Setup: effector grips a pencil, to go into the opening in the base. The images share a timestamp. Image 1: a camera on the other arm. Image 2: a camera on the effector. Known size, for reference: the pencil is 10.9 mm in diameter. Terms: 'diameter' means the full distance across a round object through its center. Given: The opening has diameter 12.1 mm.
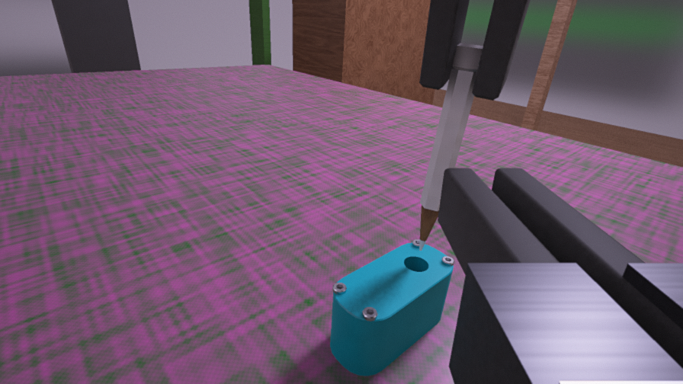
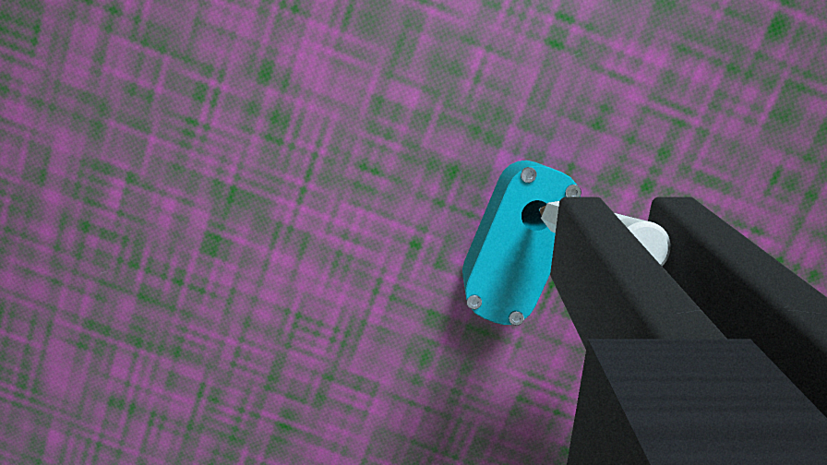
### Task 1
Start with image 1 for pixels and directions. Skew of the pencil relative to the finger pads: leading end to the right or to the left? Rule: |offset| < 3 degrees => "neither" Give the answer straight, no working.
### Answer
neither

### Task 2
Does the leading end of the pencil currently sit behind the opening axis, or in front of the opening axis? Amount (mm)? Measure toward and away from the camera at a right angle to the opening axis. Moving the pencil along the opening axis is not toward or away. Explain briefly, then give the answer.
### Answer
Image 1: leading end at [420, 250], opening at [416, 263]
Image 2: leading end at [540, 209], opening at [536, 215]
Let g be the gap along the axis, d the offset away from image 1's camera, and s the offset to the right in image 1
s ≈ 0.7 mm
In image 1 it looks 6.9 mm out along the axis: 0.8 g + 0.59 d = 6.9
In image 2 it looks -0.6 mm out along the axis: 0.24 g - 0.77 d + 0.59 s = -0.6
Solving: g = 6.2 mm, d = 3.3 mm
Answer: Behind, 3.3 mm

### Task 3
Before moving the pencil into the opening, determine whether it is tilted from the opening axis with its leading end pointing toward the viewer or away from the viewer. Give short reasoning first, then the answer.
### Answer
If it were straight, the pencil would be seen about 56° from end-on
It's seen about 59° from end-on
Its tail end leans 59 - 56 = 3° away from the viewer, so its leading end points toward the viewer
Answer: Toward

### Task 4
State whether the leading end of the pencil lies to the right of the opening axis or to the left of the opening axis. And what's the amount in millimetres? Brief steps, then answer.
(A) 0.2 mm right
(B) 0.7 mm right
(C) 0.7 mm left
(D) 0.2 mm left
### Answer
Leading end at [420, 250], opening at [416, 263]
Gap along the axis ≈ 6.2 mm
Pushed straight in, it lands at [418, 260]
Its miss has a component of 1.5 px to the right
Scale that way ≈ 2.1 px/mm
Offset = 1.5 / 2.1 = 0.7 mm
Answer: B

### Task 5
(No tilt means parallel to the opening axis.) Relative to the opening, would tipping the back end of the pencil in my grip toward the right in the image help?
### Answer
No

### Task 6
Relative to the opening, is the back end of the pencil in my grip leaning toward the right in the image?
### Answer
Yes
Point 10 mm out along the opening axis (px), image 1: [419, 247]
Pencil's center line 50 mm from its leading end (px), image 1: [445, 152]
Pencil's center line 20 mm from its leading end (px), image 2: [554, 214]
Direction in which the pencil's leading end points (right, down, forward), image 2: [0.01, -0.13, 0.99]
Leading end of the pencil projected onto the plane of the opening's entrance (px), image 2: [537, 207]
